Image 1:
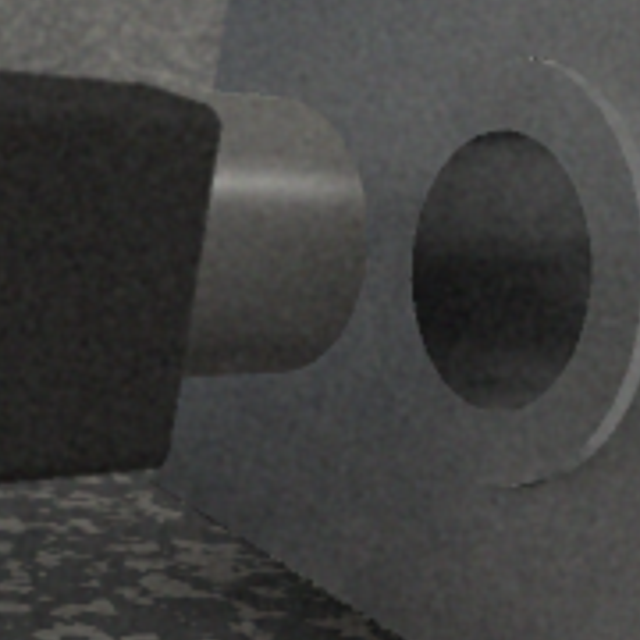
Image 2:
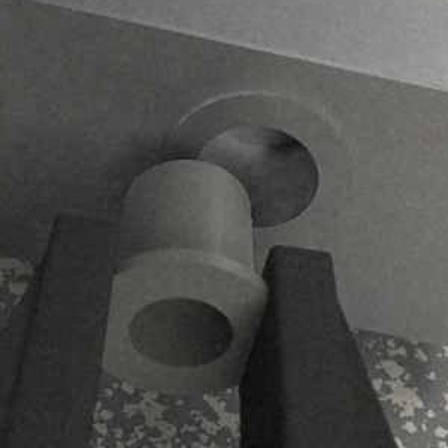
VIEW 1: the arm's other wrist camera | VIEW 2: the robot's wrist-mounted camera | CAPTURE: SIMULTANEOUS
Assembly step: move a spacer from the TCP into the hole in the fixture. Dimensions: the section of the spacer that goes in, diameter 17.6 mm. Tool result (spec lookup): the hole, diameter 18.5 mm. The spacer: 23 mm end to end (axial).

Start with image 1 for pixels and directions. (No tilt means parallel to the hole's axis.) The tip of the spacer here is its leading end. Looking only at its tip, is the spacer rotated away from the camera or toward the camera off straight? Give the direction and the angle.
Away from the camera, 5.0°
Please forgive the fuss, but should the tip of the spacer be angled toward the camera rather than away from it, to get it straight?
Yes
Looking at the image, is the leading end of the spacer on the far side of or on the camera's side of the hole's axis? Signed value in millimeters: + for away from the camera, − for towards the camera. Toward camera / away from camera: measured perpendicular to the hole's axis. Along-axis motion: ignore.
9
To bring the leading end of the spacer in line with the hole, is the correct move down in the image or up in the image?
down
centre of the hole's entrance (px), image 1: x=497, y=271
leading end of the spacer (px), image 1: x=274, y=235
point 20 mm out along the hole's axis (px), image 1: x=198, y=261
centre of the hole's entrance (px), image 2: x=255, y=179
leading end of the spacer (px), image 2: x=187, y=211
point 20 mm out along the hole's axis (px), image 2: x=246, y=270
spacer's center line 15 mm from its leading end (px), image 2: x=183, y=288
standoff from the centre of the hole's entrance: 10 mm
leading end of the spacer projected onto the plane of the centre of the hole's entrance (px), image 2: x=196, y=168
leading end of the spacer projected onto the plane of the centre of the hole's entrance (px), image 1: x=416, y=241
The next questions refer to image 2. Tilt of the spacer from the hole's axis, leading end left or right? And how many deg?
5.2° left
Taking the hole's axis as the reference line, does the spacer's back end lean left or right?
right
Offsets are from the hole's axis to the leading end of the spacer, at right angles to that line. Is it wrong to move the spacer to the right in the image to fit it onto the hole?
No
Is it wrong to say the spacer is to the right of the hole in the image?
Yes
